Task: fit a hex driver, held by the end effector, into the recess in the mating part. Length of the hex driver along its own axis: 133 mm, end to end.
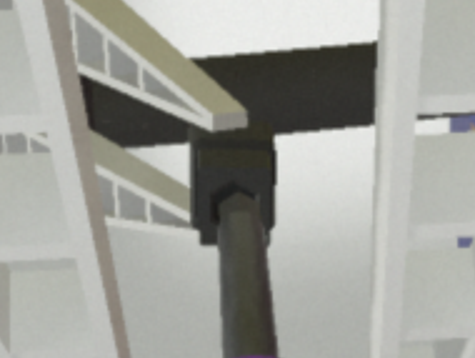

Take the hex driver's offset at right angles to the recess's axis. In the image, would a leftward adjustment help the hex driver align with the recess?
Yes
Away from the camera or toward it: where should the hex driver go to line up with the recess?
Away from it
